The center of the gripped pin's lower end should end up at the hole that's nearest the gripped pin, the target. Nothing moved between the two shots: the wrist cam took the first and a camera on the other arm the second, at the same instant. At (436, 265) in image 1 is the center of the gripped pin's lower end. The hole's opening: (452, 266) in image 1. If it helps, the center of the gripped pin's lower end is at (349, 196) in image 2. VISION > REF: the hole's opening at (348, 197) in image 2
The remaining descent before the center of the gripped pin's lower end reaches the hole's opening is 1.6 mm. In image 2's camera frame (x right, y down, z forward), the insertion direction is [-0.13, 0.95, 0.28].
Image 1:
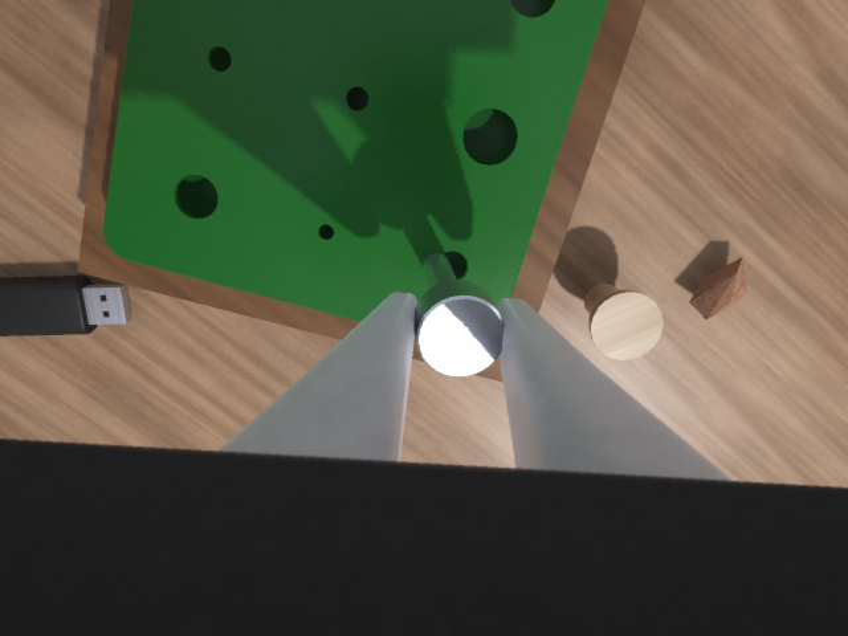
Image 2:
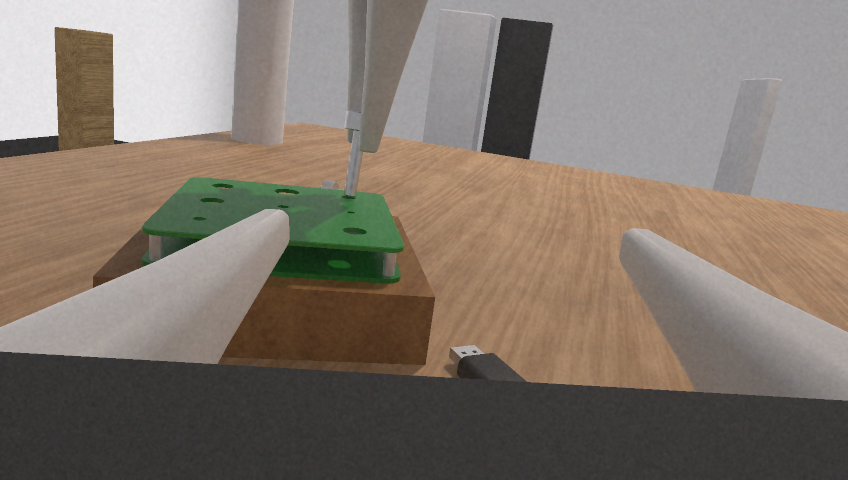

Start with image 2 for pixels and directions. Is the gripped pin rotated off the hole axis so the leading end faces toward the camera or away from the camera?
toward

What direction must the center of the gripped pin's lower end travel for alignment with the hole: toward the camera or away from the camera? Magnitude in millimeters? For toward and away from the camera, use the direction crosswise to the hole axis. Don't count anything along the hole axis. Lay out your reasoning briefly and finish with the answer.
Image 2: leading end at (349, 196), hole at (348, 197)
Image 1: leading end at (436, 265), hole at (452, 266)
Let g be the gap along the axis, d the offset away from image 2's camera, and s the offset to the right in image 2
s ≈ 0.6 mm
In image 2 it looks 0.7 mm out along the axis: 0.97 g + 0.22 d = 0.7
In image 1 it looks -3.7 mm across the axis (right is positive): 0.87 d - 0.49 s = -3.7
Solving: g = 1.6 mm, d = -3.9 mm
Answer: away, 3.9 mm

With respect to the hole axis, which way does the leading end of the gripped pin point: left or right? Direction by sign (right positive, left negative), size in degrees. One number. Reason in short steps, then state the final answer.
Leading end at (349, 196)
30 mm back along its center line: (358, 138)
If it were straight, that would be at (355, 138)
The difference has a component of 3.6 px right
At about 1.99 px/mm, that's 3.6 / 1.99 = 1.8 mm
Its tail end leans asin(1.8 / 30) = 3° that way, so its leading end points left
Answer: -3
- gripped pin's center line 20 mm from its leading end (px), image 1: (446, 294)
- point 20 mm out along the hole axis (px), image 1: (455, 287)
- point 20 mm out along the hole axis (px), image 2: (352, 159)
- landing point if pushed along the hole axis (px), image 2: (349, 199)
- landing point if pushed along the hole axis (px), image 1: (436, 263)
